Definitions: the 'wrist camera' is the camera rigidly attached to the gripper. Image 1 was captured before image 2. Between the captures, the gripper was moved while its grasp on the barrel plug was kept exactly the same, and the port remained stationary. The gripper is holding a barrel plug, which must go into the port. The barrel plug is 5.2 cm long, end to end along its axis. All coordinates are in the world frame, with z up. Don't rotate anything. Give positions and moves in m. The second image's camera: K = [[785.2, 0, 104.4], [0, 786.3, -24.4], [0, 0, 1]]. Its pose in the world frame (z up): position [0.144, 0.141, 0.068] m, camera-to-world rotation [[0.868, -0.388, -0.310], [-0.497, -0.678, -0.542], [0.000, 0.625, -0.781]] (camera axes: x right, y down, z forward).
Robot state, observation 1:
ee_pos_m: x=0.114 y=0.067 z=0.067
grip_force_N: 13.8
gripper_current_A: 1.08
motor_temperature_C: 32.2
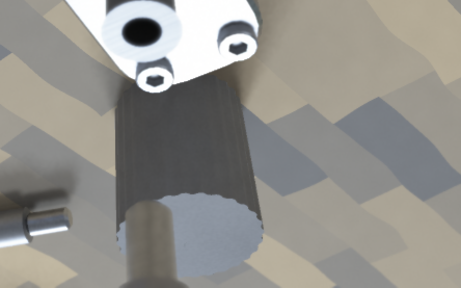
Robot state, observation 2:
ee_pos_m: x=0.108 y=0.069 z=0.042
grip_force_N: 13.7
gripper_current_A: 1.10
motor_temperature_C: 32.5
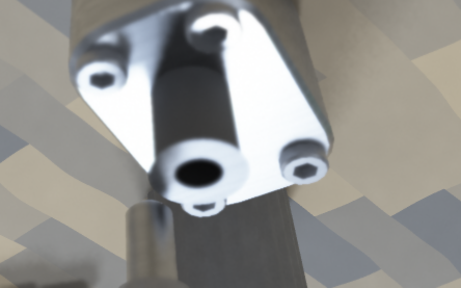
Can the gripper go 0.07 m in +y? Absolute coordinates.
x=0.108 y=0.139 z=0.042
